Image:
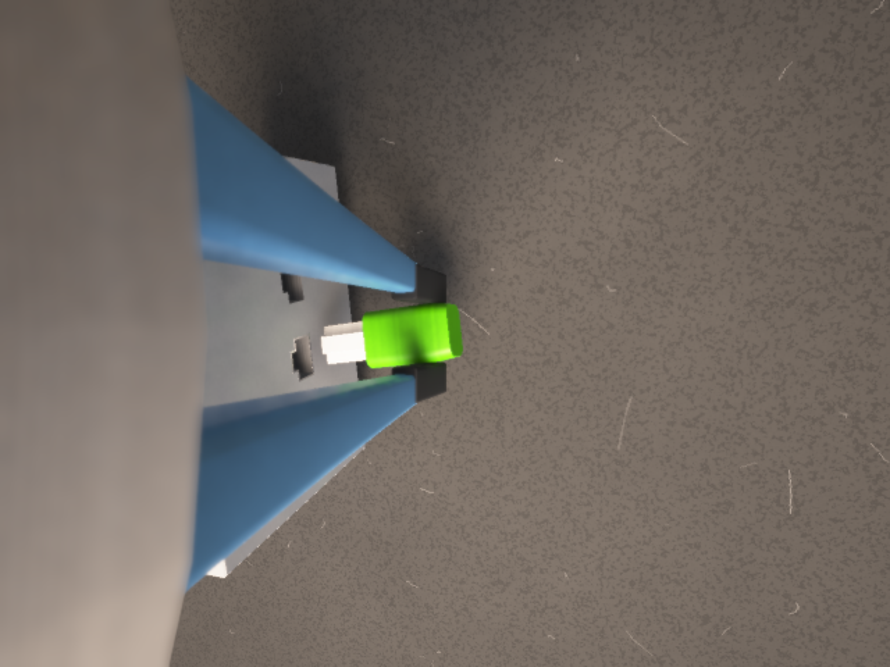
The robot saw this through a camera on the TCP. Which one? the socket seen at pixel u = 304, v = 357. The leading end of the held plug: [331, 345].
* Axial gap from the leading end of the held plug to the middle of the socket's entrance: 2.9 mm
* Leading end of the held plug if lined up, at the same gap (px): [312, 357]
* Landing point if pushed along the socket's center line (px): [323, 345]

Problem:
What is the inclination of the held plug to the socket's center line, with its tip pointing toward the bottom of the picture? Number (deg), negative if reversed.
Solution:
6

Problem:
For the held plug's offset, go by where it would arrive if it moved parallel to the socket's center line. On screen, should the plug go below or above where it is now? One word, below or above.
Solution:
below

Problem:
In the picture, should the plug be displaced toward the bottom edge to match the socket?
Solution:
Yes

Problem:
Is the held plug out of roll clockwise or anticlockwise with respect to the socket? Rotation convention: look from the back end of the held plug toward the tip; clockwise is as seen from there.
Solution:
Clockwise

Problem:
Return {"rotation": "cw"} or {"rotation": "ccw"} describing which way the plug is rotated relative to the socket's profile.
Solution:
{"rotation": "cw"}

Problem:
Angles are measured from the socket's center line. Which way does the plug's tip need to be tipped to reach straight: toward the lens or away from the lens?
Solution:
Toward the lens, by 2°.

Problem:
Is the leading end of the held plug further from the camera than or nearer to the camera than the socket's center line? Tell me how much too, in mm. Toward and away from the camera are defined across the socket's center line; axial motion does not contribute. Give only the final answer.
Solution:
Further, 10.3 mm

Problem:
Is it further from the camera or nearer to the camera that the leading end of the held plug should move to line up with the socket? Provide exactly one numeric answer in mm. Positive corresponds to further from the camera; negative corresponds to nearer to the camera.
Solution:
-10.3
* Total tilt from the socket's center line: 7 deg
